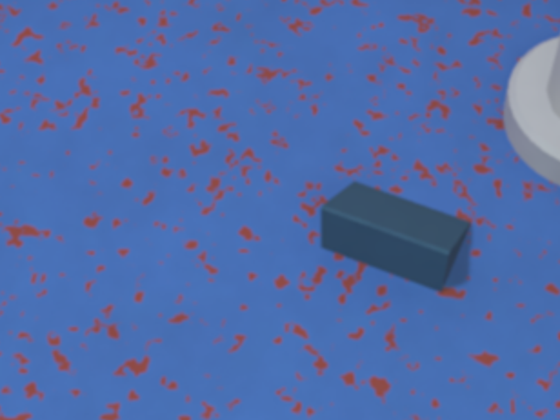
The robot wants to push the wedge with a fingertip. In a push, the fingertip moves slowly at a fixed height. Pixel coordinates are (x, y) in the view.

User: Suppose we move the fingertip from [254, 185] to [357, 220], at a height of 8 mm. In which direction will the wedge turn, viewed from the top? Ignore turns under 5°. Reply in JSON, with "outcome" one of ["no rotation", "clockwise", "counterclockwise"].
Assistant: {"outcome": "no rotation"}
